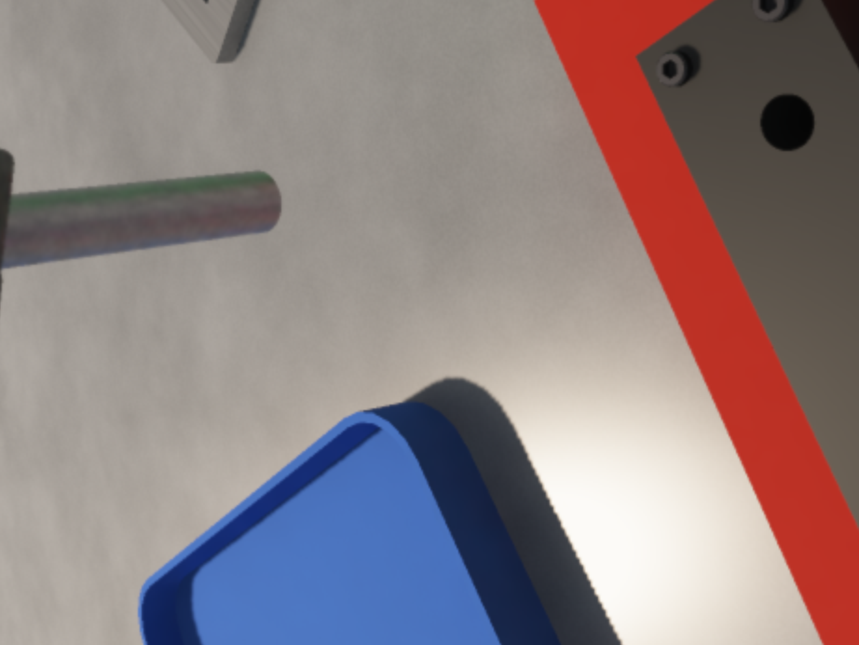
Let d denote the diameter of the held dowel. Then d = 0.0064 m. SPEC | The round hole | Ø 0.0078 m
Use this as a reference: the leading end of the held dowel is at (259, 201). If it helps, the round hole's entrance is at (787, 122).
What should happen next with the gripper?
Tilt the held dowel's back end 9.5° away from the viewer, pivoting on its tip. Move the held dowel 3.0 mm toward the top of the picture and 0.8 mm away from the viewer. Then push it straight in.
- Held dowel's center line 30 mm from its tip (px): (11, 230)
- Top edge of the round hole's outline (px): (784, 94)
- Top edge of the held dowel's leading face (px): (256, 170)
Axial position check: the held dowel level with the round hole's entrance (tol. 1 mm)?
No
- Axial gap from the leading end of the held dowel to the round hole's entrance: 87.5 mm
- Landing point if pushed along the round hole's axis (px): (794, 143)
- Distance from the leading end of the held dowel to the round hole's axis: 3.1 mm
